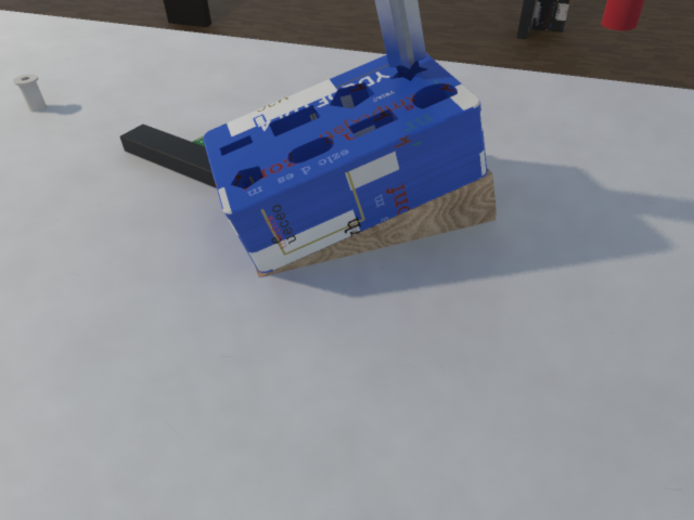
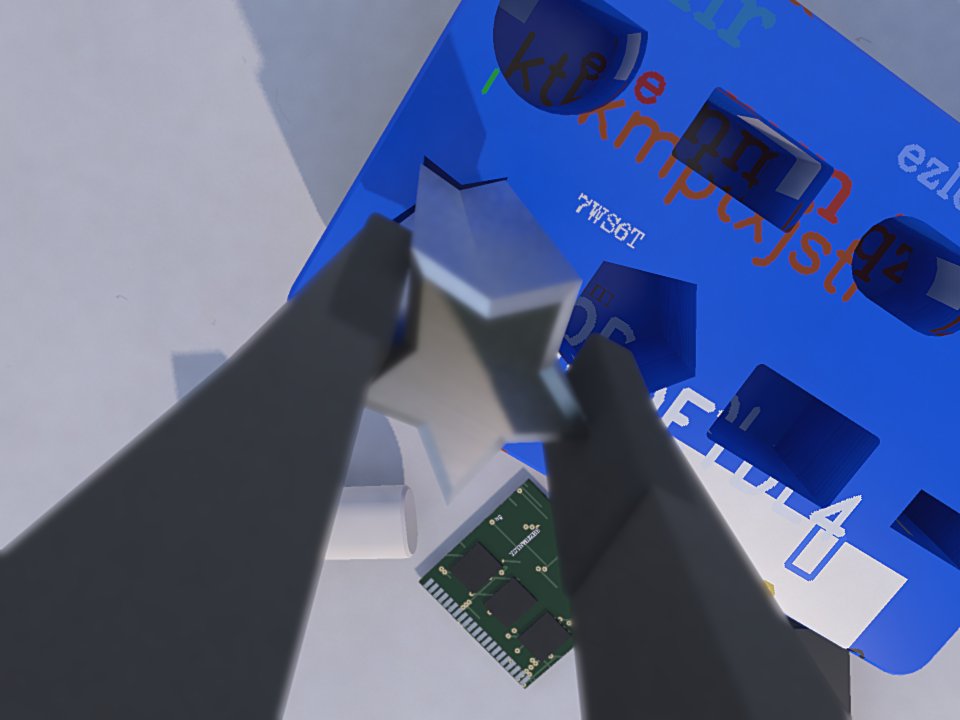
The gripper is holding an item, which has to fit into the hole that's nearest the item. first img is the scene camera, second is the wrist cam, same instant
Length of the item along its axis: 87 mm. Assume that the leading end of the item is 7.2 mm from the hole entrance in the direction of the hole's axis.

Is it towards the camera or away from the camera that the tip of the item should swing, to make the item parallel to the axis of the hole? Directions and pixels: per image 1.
towards
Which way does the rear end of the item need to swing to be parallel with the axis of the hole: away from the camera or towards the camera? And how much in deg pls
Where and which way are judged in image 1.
away, 2°
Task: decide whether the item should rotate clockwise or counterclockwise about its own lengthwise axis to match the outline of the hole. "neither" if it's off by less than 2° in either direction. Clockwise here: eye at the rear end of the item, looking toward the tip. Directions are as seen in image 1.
clockwise
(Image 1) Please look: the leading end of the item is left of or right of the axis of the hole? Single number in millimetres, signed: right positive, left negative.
0.2
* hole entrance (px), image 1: [408, 71]
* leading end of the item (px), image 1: [407, 60]
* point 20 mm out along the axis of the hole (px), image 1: [402, 41]
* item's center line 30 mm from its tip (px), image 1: [398, 14]
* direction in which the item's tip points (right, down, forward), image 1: [0.25, 0.64, 0.73]
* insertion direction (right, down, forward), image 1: [0.26, 0.66, 0.71]
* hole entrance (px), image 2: [451, 223]
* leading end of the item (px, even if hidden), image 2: [451, 228]
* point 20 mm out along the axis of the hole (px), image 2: [452, 244]
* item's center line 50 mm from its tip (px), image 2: [461, 289]
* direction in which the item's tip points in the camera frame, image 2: [-0.05, -0.29, 0.96]
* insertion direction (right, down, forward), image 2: [-0.04, -0.31, 0.95]
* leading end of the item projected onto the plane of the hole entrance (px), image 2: [451, 222]
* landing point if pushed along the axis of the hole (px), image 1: [409, 71]
